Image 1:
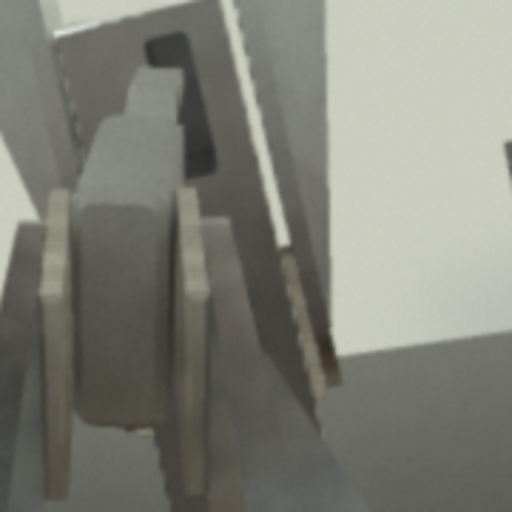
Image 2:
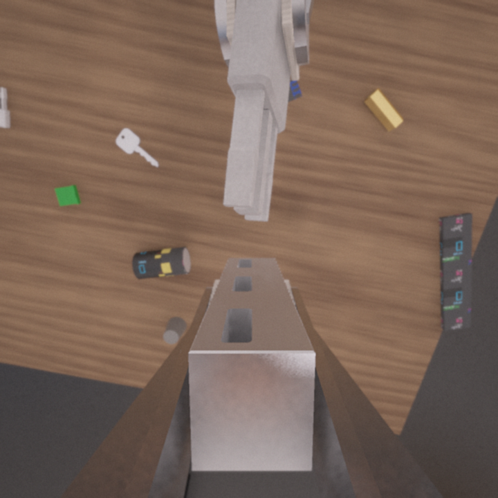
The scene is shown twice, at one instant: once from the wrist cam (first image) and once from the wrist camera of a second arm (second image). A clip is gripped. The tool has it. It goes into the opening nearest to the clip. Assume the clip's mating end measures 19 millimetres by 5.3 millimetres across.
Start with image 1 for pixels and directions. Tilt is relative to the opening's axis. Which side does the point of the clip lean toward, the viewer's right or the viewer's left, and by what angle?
The viewer's right, 3°

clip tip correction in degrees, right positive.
-3

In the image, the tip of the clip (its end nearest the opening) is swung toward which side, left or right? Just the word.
right

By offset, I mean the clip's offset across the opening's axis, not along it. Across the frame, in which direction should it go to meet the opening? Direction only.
right

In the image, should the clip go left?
No

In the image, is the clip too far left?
Yes

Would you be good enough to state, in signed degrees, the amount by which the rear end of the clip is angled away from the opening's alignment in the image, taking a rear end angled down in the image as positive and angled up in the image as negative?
+13°

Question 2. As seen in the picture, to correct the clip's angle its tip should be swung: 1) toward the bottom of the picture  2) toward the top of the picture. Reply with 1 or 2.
1

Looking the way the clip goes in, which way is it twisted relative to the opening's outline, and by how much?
Clockwise, 15°

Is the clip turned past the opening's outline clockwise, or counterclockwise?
clockwise

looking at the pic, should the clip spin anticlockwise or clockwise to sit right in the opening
anticlockwise
